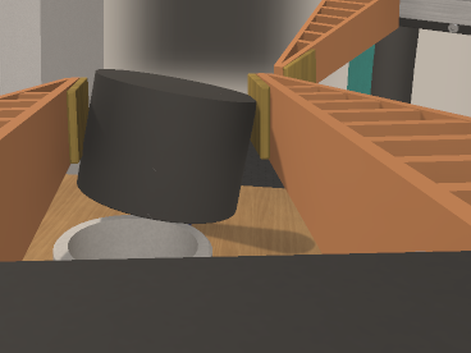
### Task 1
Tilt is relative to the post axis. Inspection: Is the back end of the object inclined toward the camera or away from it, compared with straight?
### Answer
The back end is inclined 3.2° away from the camera.
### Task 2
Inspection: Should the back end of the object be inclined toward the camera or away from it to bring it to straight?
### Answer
The back end should be inclined 3.2° toward the camera.
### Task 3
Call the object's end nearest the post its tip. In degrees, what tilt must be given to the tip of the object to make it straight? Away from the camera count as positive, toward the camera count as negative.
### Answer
+3.2°
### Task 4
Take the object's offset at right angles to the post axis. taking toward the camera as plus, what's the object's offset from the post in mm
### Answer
-18 mm
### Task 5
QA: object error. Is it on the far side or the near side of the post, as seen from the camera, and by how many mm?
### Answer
Far side, 18 mm
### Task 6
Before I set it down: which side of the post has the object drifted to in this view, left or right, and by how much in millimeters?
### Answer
Right, 6 millimeters
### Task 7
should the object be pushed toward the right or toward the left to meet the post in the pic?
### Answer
toward the left
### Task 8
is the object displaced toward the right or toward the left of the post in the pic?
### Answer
toward the right
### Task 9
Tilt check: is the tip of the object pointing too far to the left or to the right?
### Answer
left
